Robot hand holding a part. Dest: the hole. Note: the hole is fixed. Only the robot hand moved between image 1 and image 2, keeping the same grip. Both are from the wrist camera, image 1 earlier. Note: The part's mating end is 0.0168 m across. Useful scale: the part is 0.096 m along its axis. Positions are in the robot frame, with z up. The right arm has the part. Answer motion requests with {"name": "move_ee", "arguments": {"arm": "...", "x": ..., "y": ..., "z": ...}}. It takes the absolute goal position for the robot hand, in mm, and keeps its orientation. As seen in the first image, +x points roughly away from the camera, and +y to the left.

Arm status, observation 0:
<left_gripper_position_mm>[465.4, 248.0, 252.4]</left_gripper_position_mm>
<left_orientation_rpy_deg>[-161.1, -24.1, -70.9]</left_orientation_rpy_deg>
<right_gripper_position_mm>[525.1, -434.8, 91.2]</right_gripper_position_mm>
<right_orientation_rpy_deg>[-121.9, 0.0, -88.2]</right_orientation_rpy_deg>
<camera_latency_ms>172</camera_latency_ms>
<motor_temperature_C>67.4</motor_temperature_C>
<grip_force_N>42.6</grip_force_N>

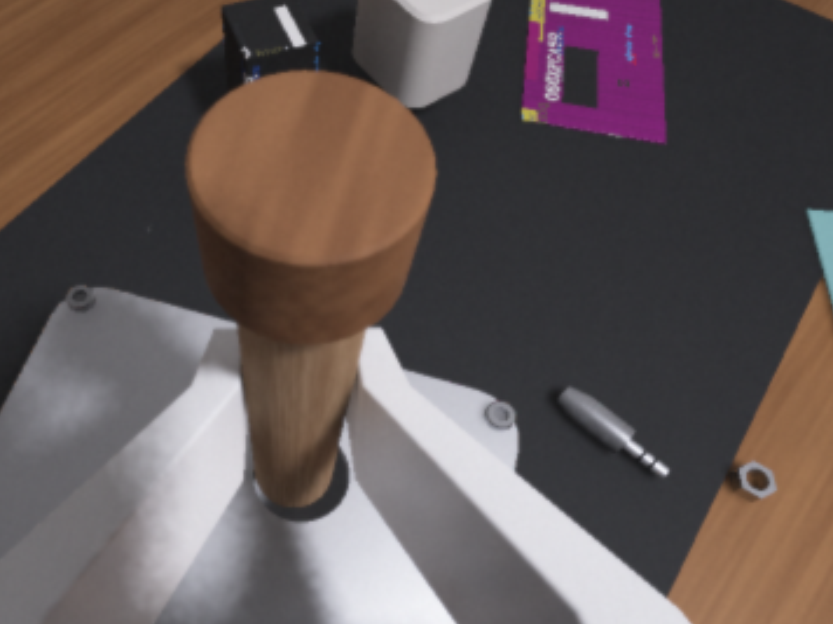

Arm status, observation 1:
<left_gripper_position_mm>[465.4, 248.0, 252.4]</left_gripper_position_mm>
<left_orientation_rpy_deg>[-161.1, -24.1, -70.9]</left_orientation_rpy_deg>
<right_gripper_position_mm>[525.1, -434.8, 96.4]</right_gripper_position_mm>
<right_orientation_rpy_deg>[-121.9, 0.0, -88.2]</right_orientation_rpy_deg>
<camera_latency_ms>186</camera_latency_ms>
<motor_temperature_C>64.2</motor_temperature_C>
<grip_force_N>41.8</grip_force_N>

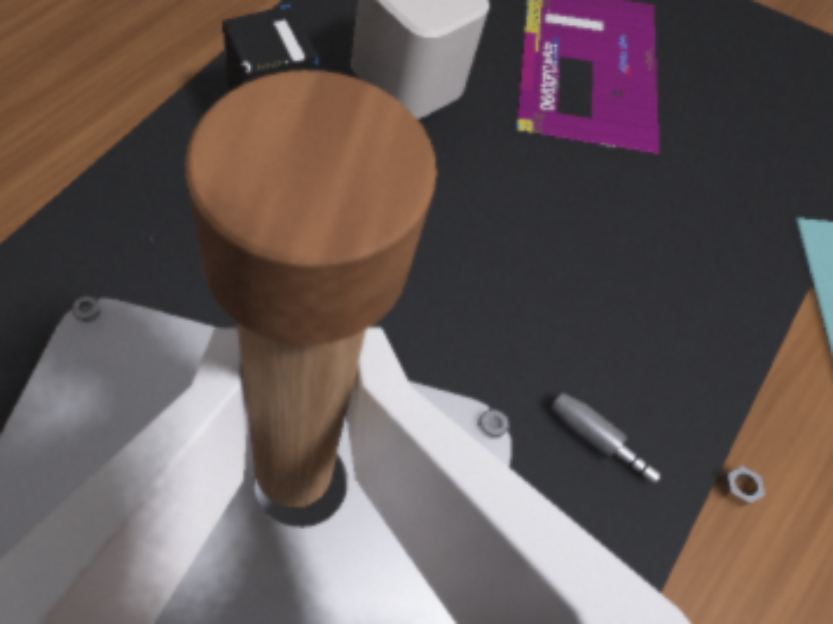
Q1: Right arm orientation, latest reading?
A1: [-121.9, 0.0, -88.2]
